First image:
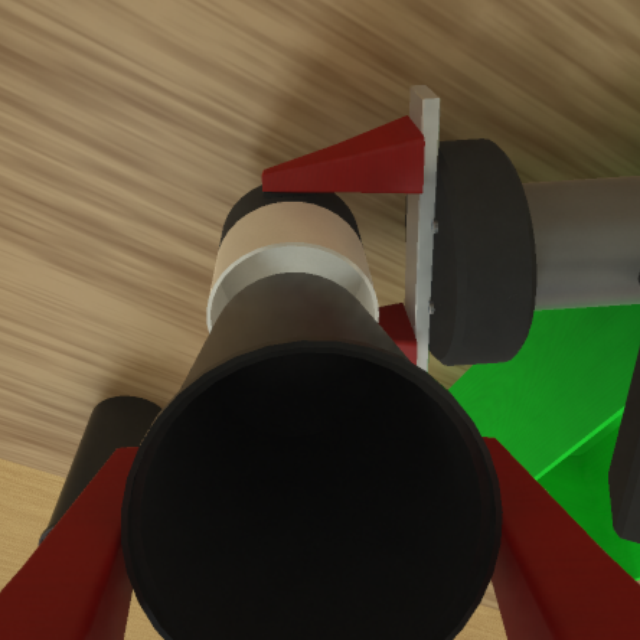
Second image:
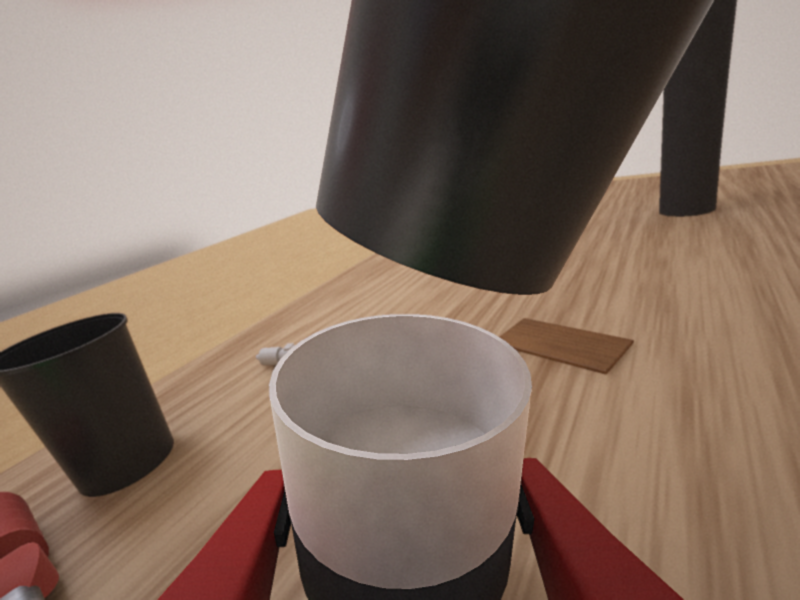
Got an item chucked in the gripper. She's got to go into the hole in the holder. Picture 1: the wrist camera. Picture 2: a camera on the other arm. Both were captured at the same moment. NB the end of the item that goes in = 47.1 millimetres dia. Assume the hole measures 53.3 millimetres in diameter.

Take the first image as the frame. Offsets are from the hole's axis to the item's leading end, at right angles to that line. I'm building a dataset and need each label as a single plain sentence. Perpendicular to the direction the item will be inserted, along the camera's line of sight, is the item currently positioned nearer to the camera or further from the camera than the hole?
It is positioned nearer to the camera.

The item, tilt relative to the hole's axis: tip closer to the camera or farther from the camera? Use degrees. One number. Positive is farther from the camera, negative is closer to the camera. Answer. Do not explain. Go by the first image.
19

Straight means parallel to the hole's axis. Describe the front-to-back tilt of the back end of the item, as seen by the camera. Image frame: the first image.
Leaning toward the camera

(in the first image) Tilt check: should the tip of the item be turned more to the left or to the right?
right

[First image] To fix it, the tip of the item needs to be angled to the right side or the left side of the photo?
It needs to be angled to the right side.

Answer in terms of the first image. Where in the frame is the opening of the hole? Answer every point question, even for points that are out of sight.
[292, 318]

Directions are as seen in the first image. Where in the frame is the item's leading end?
[293, 356]

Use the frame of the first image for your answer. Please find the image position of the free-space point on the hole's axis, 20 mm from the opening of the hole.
[294, 357]

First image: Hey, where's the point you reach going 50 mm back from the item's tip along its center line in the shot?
[303, 443]

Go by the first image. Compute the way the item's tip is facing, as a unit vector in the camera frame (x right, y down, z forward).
[-0.03, -0.09, 1.00]

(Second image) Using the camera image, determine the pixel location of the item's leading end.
[435, 236]

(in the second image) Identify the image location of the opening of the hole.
[400, 366]

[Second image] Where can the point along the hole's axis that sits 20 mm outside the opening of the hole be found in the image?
[397, 281]

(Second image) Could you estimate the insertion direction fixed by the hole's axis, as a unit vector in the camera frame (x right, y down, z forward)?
[0.02, 0.92, 0.39]

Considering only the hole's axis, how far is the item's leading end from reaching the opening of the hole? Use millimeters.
29.1 mm

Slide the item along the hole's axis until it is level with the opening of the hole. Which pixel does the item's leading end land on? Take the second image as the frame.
[434, 365]

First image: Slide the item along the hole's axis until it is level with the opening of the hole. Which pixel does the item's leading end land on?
[292, 298]

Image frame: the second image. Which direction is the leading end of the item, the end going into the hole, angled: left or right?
left

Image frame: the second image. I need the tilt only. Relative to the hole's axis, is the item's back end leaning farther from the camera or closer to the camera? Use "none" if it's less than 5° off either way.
none

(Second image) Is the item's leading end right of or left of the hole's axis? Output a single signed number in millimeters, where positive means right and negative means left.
7.6

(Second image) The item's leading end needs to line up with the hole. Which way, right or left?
Left
